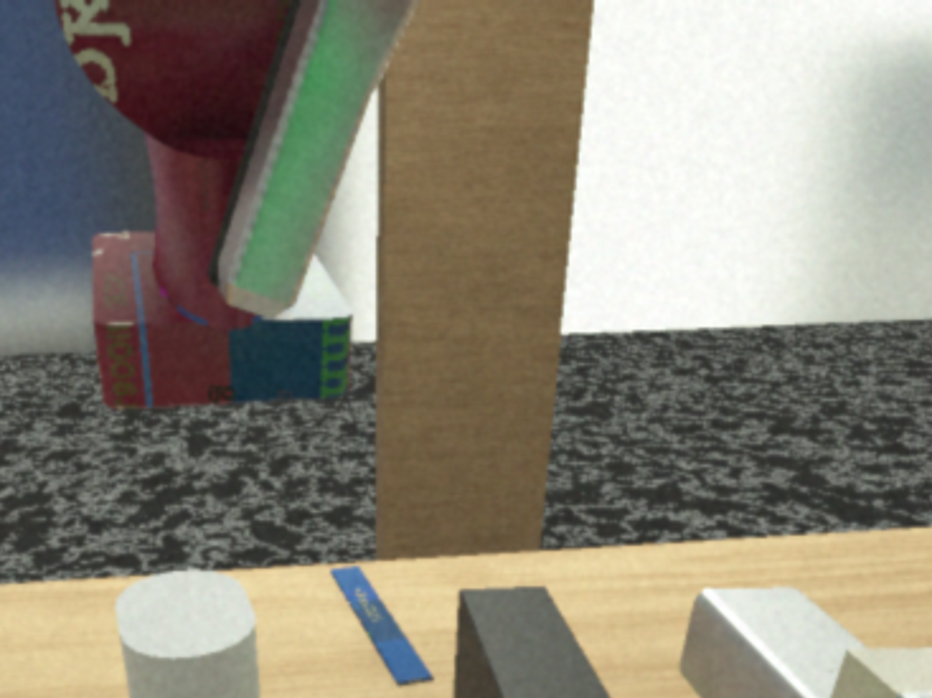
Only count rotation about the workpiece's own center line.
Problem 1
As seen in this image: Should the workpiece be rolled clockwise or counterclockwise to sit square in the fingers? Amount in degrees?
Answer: counterclockwise, 3.5°
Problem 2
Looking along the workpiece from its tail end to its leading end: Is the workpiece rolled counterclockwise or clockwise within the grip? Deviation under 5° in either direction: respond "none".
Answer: none
